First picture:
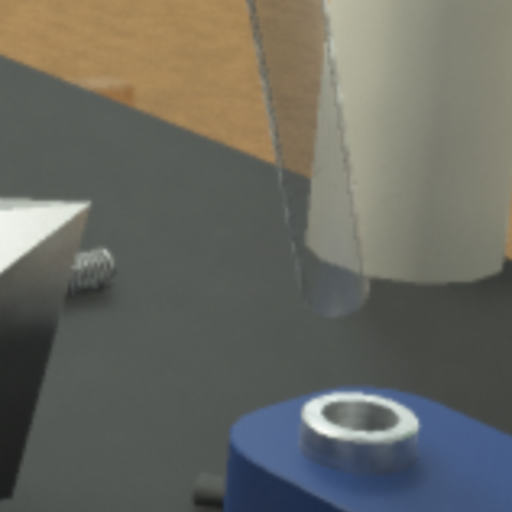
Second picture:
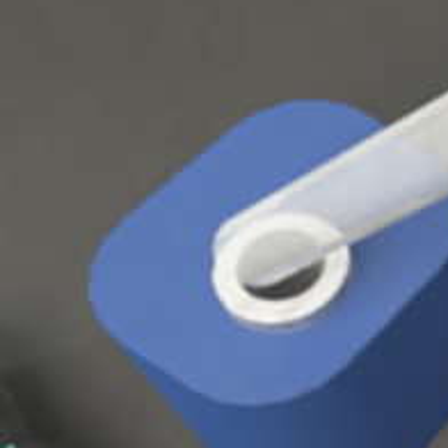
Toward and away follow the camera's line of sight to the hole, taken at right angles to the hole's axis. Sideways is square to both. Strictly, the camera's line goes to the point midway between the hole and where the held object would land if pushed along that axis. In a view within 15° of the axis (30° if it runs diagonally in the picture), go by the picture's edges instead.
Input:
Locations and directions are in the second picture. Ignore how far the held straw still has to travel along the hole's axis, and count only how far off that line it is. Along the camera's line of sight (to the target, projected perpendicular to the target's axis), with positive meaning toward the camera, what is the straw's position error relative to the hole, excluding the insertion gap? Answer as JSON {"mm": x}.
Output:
{"mm": 5}
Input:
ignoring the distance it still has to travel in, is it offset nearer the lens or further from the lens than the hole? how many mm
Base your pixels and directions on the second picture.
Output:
nearer the lens, 5 mm
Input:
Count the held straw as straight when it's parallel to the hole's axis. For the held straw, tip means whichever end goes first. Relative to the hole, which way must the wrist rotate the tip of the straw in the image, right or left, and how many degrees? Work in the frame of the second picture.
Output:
Right, 24.5 degrees
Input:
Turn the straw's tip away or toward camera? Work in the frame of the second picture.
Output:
toward
